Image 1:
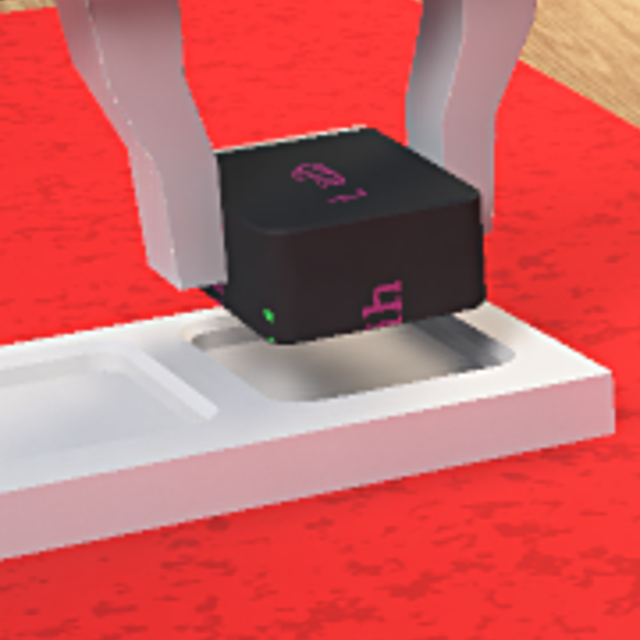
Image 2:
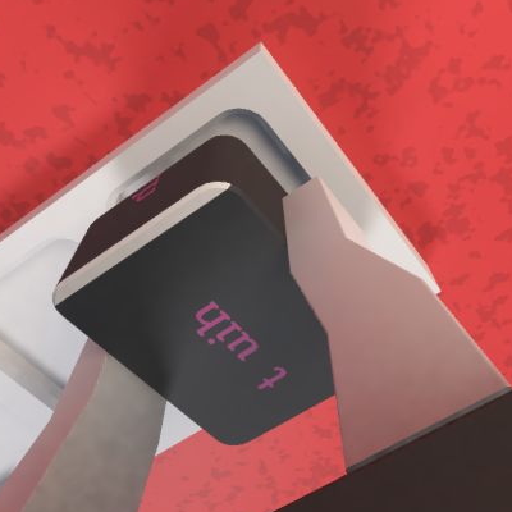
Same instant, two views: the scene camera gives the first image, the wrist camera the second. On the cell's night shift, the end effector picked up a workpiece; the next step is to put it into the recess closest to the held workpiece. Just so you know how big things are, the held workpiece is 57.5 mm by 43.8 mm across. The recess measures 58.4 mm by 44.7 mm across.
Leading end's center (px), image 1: (328, 286)
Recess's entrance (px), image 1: (344, 342)
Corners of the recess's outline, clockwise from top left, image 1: (180, 326), (395, 287), (516, 359), (288, 403)
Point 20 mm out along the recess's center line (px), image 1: (336, 240)
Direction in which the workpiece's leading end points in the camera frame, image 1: [0.04, 0.95, 0.32]
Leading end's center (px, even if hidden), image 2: (232, 262)
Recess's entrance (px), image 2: (244, 239)
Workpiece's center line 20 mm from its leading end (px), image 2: (228, 327)
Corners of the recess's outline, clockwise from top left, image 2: (102, 207), (243, 106), (374, 269), (244, 347)
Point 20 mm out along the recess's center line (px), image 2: (240, 291)
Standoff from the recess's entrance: 10.8 mm
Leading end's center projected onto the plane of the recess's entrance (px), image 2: (234, 237)
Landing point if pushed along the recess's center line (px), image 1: (332, 341)
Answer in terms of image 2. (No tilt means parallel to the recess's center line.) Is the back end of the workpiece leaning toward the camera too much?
No
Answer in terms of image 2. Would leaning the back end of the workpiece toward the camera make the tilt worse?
No
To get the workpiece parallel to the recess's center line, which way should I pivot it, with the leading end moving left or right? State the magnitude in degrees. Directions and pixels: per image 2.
Right, 1°
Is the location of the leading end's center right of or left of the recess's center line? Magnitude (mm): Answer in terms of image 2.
Left, 2.5 mm
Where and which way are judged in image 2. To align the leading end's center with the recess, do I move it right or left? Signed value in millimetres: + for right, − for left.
+2.5
